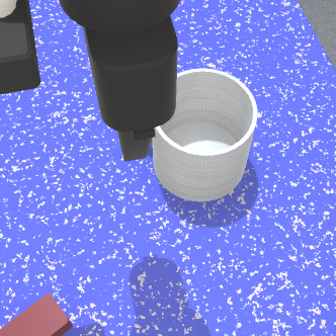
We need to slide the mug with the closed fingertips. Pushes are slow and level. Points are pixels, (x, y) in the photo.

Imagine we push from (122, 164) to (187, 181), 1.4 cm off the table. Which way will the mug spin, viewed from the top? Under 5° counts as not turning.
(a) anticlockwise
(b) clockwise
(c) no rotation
a

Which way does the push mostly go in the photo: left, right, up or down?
right
